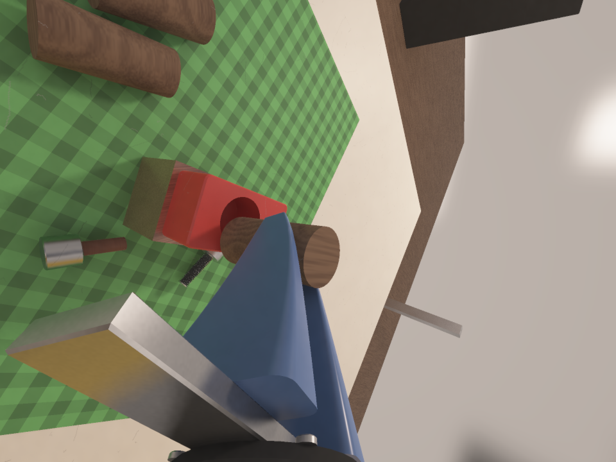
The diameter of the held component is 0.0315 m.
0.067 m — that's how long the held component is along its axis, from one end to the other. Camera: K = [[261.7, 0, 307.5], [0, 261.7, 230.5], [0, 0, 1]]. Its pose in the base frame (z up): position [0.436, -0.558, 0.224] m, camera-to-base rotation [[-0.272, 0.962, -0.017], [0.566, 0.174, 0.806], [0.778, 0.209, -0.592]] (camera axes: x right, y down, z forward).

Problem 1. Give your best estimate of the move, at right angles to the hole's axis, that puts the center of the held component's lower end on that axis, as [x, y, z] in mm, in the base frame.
[-12.5, -1.4, 0.0]
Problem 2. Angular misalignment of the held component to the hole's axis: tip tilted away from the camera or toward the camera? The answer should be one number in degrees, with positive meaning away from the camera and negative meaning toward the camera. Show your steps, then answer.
Tip at (241, 240)
50 mm back along its center line: (297, 252)
If it were straight, that would be at (297, 261)
The difference has a component of 2.7 px toward the camera
At about 1.09 px/mm, that's 2.7 / 1.09 = 2.5 mm
Its back end leans asin(2.5 / 50) = 3° that way, so its tip points away from the camera
Answer: 3
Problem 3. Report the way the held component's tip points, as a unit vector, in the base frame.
[0.10, 0.04, -0.99]
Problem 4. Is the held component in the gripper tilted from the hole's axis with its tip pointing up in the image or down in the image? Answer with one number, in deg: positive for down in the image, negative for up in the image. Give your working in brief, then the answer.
Tip at (241, 240)
50 mm back along its center line: (297, 252)
If it were straight, that would be at (297, 261)
The difference has a component of 8.9 px up in the image
At about 1.83 px/mm, that's 8.9 / 1.83 = 4.9 mm
Its back end leans asin(4.9 / 50) = 6° that way, so its tip points down in the image
Answer: 6
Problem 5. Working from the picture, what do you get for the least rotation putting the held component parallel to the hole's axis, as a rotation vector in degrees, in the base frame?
[-2, 6, 0]
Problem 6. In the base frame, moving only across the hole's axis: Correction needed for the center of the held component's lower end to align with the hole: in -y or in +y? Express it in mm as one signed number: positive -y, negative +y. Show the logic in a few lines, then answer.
Move down in the image ≈ -12.4 mm, along [1.00, -0.08, 0.00]
Move away from the camera ≈ -2.4 mm, along [0.08, 1.00, 0.00]
y: -12.4 × -0.08 + -2.4 × 1.0 = -1.4 mm
Answer: 1.4
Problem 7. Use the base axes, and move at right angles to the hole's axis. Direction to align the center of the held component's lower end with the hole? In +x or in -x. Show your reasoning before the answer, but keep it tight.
Move down in the image ≈ -12.4 mm, along [1.00, -0.08, 0.00]
Move away from the camera ≈ -2.4 mm, along [0.08, 1.00, 0.00]
x: -12.4 × 1.0 + -2.4 × 0.08 = -12.6 mm
Answer: -x
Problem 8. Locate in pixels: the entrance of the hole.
(241, 221)
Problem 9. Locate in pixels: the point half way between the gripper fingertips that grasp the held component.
(289, 242)
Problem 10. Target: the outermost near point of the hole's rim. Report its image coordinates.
(221, 213)
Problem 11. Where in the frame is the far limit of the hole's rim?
(258, 227)
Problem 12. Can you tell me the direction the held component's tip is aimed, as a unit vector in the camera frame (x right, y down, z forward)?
[-0.78, -0.10, 0.62]
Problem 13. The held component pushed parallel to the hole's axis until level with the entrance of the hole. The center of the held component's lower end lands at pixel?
(237, 239)
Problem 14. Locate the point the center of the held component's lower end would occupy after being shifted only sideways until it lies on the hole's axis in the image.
(244, 222)
